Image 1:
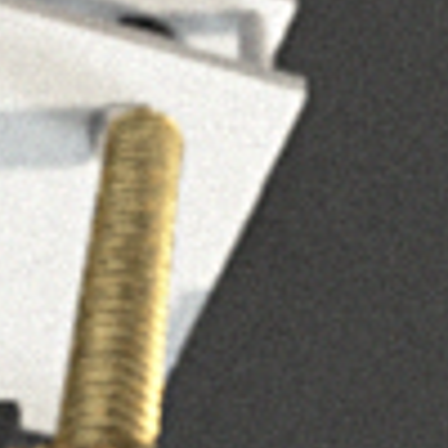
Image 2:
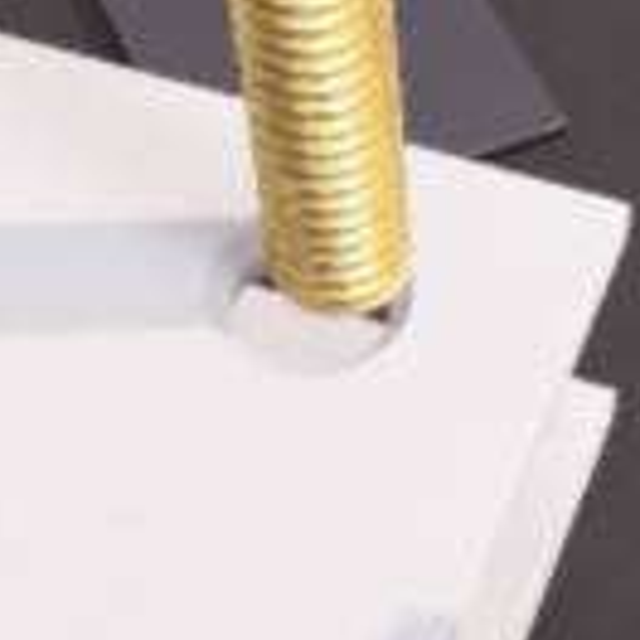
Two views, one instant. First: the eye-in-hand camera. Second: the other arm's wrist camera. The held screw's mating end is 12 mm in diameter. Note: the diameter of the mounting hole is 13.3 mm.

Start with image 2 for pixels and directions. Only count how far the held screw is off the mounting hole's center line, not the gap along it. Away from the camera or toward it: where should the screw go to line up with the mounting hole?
Toward it

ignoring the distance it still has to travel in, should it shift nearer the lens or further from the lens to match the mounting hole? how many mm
nearer the lens, 2.3 mm

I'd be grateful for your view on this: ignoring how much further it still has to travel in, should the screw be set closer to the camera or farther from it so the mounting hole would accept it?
closer

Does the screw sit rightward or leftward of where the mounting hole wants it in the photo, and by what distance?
Rightward, 2.8 mm

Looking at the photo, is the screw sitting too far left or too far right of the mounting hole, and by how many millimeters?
Too far right, 2.8 mm

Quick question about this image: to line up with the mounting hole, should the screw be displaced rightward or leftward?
It should be displaced leftward.

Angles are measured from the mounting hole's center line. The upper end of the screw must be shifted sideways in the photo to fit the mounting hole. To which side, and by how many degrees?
Right, 2.4°

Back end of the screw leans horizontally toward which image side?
Left
